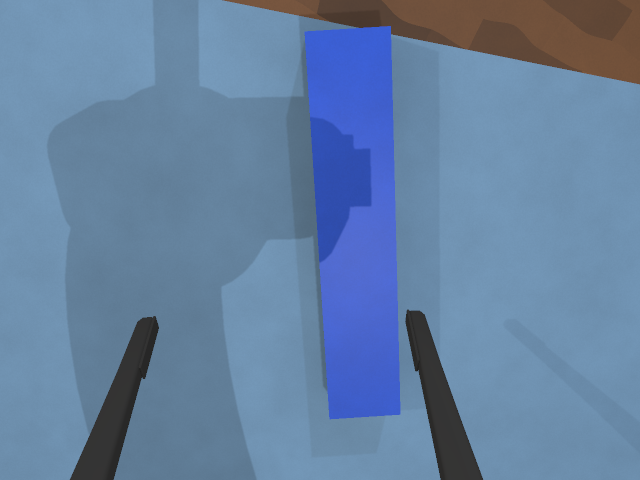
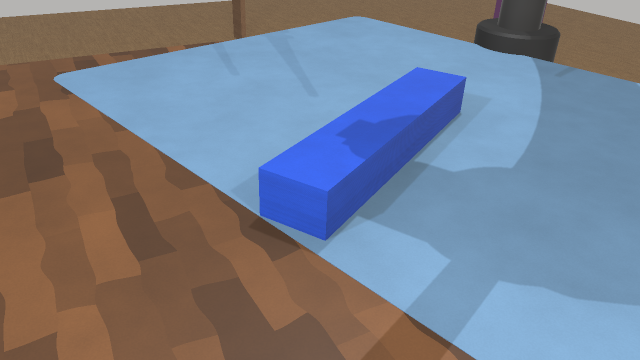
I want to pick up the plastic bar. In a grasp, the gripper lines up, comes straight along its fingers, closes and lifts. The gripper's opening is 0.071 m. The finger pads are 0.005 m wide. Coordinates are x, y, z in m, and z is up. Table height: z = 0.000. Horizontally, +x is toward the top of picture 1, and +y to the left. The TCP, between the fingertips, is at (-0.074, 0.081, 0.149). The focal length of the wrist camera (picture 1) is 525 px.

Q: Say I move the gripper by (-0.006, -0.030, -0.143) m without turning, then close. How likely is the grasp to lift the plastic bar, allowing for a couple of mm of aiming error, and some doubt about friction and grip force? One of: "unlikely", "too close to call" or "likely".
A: likely

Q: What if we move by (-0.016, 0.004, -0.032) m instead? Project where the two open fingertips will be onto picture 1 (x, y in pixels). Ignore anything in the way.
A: (175, 325) and (376, 320)

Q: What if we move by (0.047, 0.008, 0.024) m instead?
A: (74, 166) and (399, 159)

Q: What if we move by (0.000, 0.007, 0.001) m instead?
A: (133, 322) and (383, 316)

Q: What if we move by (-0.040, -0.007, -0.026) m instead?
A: (206, 397) and (406, 392)

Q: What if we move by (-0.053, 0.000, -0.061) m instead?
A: (207, 379) and (375, 375)

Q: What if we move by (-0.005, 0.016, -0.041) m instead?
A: (145, 289) and (341, 285)

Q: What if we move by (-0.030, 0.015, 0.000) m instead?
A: (113, 415) and (351, 409)

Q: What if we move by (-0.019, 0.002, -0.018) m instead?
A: (170, 352) and (387, 346)
